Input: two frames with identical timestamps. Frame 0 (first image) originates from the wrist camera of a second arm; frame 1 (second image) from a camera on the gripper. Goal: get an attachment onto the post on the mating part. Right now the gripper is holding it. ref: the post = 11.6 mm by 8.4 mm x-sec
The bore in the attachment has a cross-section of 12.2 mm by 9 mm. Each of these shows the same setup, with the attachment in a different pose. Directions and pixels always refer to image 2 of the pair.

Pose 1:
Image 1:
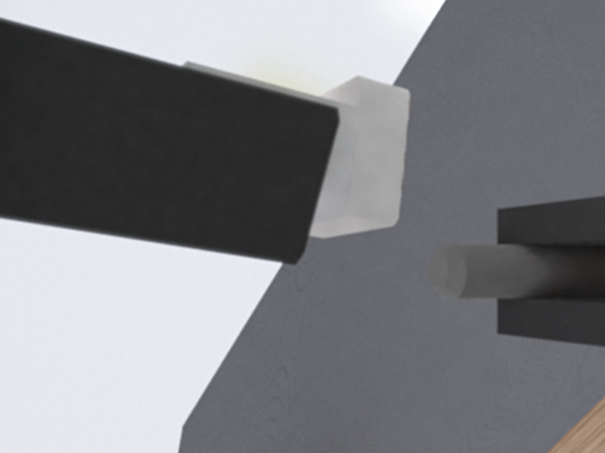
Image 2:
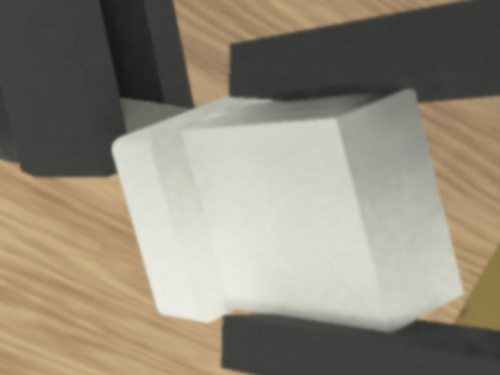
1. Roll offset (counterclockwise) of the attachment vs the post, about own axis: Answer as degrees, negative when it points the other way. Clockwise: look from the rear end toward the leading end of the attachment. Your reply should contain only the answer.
+3
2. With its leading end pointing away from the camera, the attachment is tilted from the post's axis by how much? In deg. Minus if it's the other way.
+13
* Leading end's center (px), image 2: (197, 204)

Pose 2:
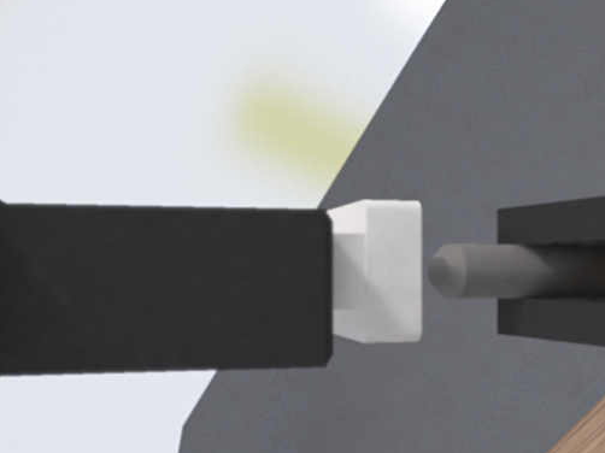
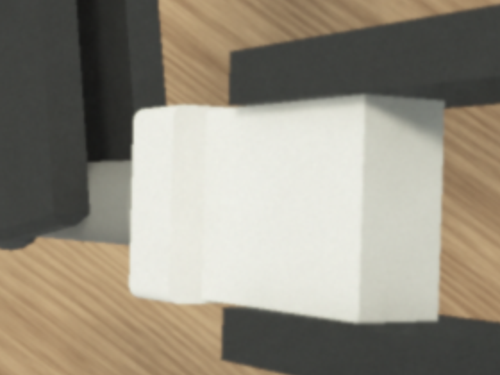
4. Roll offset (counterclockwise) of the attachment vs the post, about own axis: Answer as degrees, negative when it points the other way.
0
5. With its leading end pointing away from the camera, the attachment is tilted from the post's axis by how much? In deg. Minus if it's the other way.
0
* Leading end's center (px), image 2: (197, 204)

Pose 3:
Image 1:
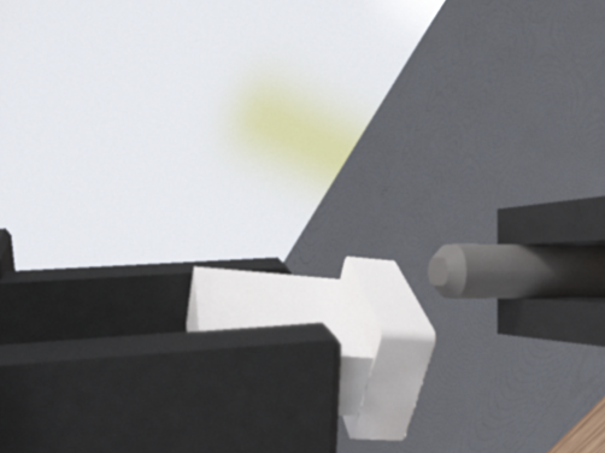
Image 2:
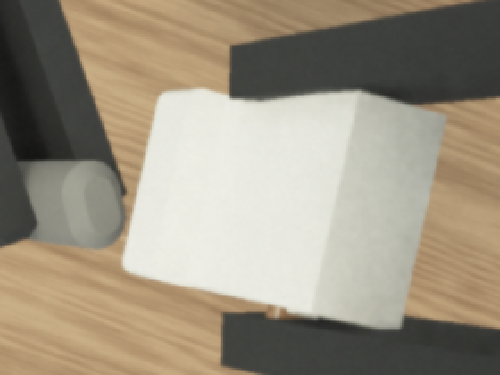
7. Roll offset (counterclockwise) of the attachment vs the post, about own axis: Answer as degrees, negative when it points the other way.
-29
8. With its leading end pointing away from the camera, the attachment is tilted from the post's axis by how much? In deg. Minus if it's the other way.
+5
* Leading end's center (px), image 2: (208, 196)

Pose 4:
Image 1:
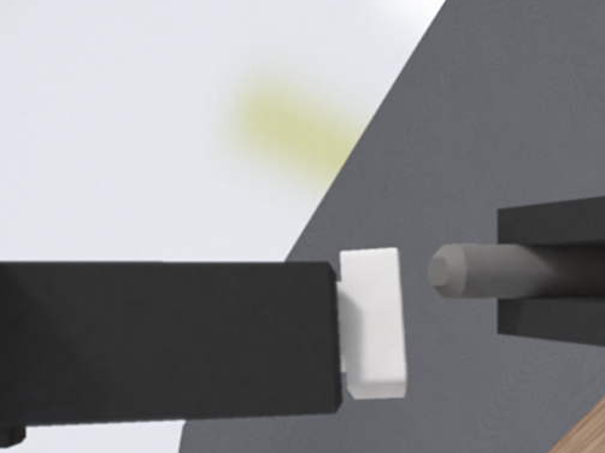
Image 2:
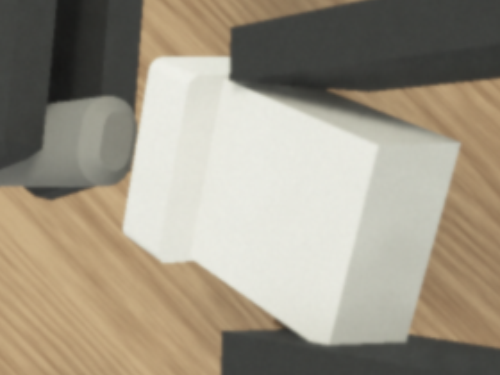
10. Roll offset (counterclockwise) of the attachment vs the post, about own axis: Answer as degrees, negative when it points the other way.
+14
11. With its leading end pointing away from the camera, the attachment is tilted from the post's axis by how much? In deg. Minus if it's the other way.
+2
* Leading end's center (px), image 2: (202, 147)

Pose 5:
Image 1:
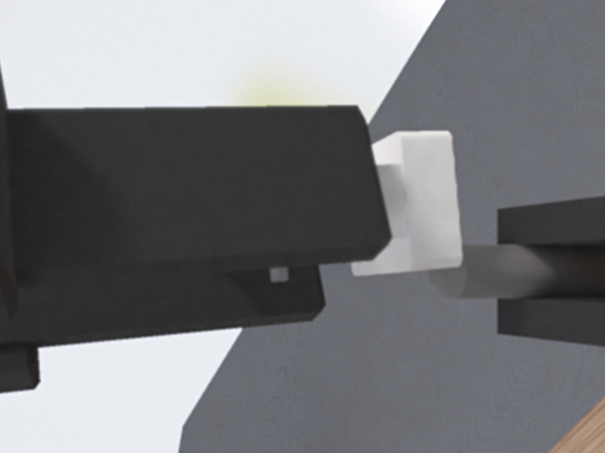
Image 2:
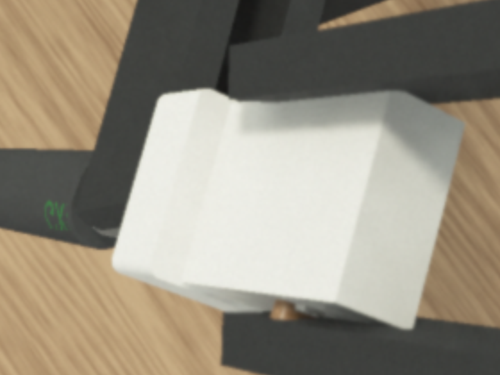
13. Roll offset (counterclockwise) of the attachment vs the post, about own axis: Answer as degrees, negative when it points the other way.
+2
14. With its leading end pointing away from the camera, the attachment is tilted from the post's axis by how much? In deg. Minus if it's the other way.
-5
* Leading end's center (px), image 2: (197, 204)

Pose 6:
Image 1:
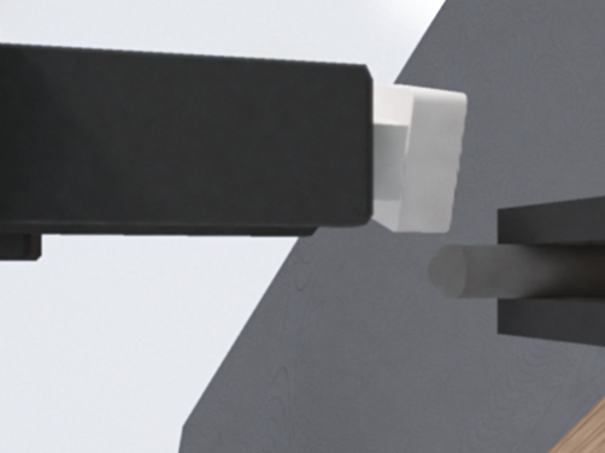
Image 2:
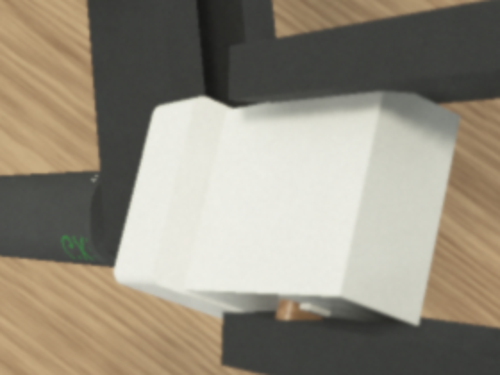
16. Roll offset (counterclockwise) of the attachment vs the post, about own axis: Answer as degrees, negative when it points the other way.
-17
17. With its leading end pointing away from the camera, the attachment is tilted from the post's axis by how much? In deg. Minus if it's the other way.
0
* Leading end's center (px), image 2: (196, 215)
